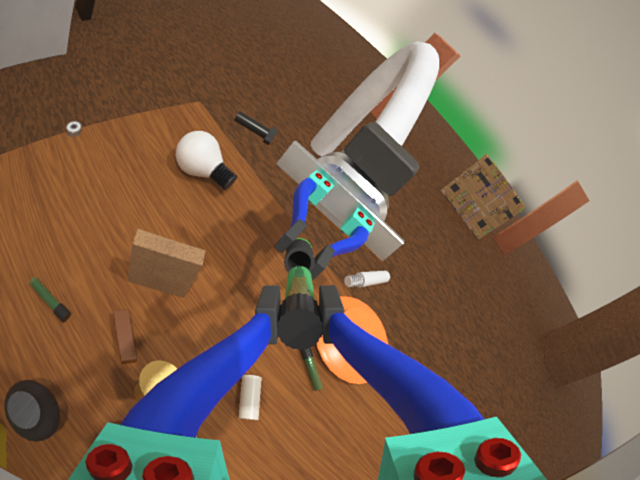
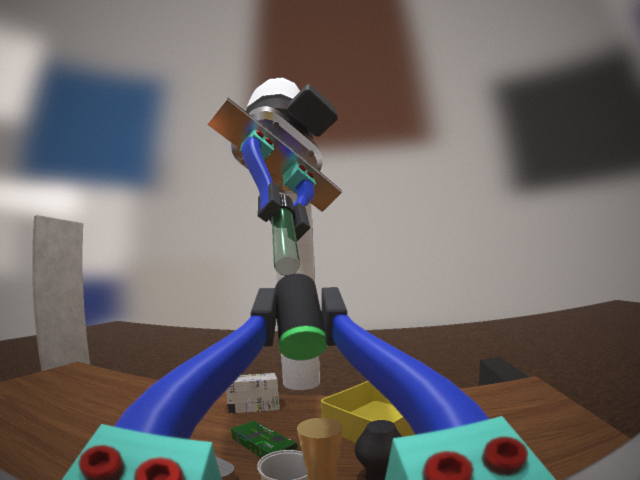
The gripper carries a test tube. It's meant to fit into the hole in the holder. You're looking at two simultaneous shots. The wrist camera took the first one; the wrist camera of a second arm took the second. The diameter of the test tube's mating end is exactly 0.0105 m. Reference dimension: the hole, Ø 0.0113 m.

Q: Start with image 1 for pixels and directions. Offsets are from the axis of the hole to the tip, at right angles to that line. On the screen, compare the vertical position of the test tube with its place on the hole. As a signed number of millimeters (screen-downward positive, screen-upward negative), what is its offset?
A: +3 mm
